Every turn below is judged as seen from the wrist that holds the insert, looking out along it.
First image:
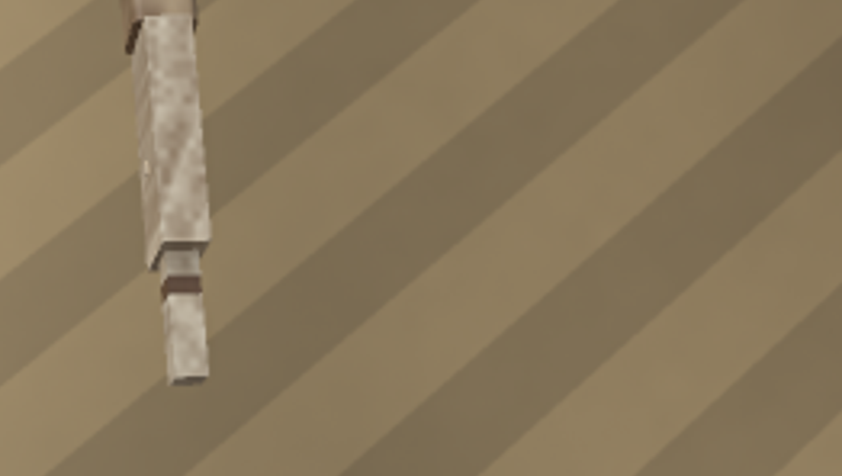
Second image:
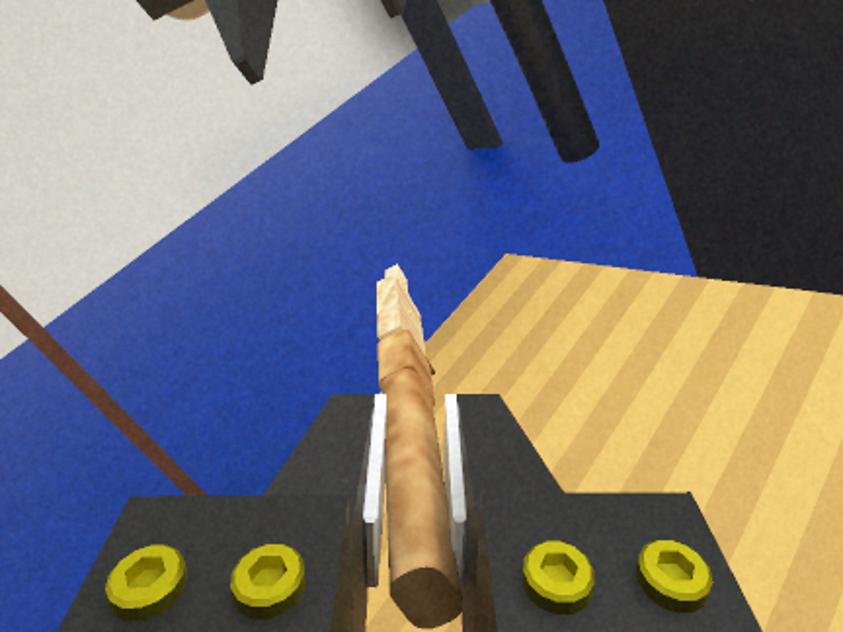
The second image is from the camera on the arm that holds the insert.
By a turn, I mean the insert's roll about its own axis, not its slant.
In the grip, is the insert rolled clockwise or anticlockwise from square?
anticlockwise
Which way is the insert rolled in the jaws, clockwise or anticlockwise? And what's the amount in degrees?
anticlockwise, 28 degrees
